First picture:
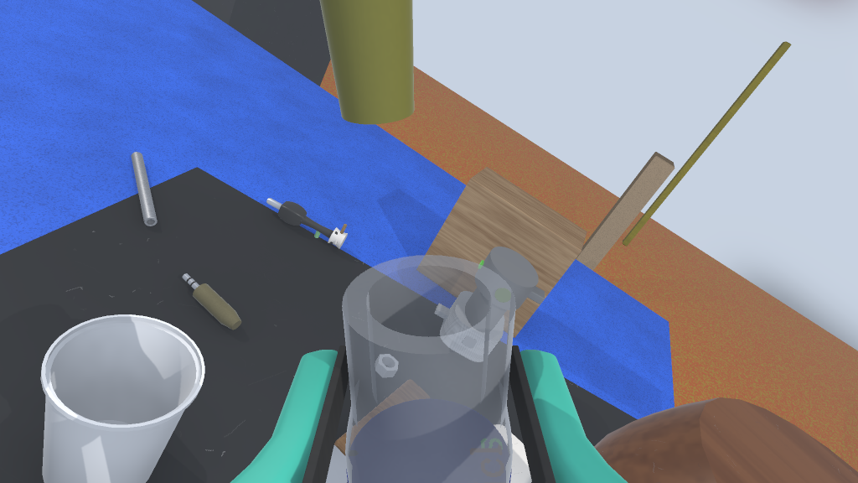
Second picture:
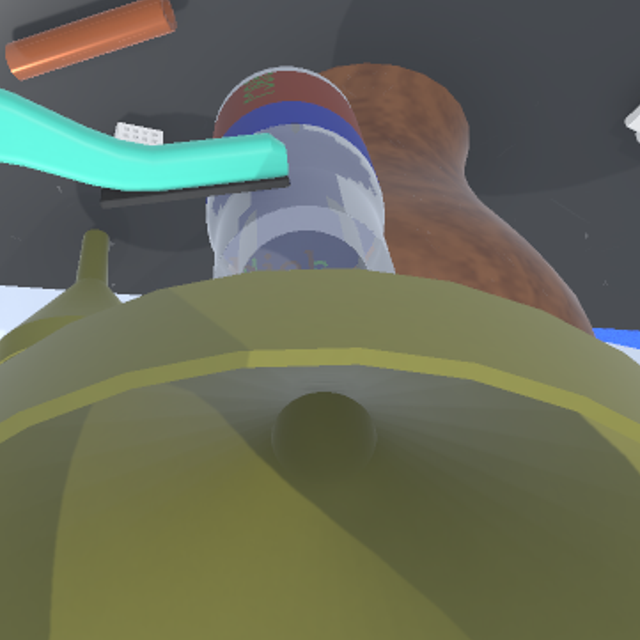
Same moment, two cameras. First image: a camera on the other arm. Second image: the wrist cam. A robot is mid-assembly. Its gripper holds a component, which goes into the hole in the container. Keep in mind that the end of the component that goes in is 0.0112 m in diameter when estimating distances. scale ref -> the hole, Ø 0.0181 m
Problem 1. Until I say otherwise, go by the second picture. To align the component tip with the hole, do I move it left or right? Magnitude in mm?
left, 1.6 mm
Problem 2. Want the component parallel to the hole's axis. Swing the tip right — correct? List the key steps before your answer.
Tip at (324, 335)
30 mm back along its center line: (323, 475)
If it were straight, that would be at (347, 487)
The difference has a component of 21.7 px left
At about 11.64 px/mm, that's 21.7 / 11.64 = 1.9 mm
Its tail end leans asin(1.9 / 30) = 4° that way, so its tip points right
So: no
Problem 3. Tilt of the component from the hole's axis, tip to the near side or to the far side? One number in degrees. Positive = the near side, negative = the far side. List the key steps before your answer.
Tip at (324, 335)
30 mm back along its center line: (323, 475)
If it were straight, that would be at (347, 487)
The difference has a component of 14.8 px to the near side
At about 9.8 px/mm, that's 14.8 / 9.8 = 1.5 mm
Its tail end leans asin(1.5 / 30) = 3° that way, so its tip points to the far side
So: -3
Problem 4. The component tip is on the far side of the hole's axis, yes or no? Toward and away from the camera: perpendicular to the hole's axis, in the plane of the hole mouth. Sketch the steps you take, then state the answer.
The second picture: tip at (324, 335), hole at (305, 293)
The first picture: tip at (378, 112), hole at (428, 297)
Let g be the gap along the axis, d the offset away from the second picture's camera, and s the offset to the right in the second picture
s ≈ 1.6 mm
In the second picture it looks 5.0 mm out along the axis: 0.4 g + 0.91 d - 0.01 s = 5.0
In the first picture it looks 22.7 mm out along the axis: 0.83 g + 0.02 d + 0.56 s = 22.7
Solving: g = 26.4 mm, d = -6.1 mm
So: no
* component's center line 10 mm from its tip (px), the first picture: (369, 25)
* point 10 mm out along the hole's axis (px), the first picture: (428, 236)
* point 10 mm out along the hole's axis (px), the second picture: (309, 324)
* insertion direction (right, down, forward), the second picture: [-0.08, -0.41, 0.91]
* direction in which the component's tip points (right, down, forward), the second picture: [-0.01, -0.37, 0.93]
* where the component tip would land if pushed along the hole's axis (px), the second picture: (311, 249)
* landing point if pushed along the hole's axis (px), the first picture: (386, 292)
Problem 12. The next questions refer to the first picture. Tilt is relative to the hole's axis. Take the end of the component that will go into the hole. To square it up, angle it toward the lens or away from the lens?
Toward the lens
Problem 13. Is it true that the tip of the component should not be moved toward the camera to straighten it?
No
